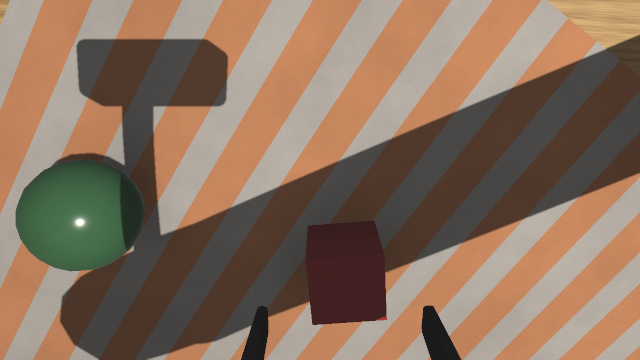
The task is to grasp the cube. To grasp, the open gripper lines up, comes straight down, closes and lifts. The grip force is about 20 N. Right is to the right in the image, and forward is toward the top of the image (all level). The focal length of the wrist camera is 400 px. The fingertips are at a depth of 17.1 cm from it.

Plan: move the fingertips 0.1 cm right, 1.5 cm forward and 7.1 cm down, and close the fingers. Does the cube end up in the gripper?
No.

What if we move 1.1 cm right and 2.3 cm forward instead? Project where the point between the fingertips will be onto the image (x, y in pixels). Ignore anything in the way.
[373, 272]

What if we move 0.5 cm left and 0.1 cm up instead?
[332, 319]
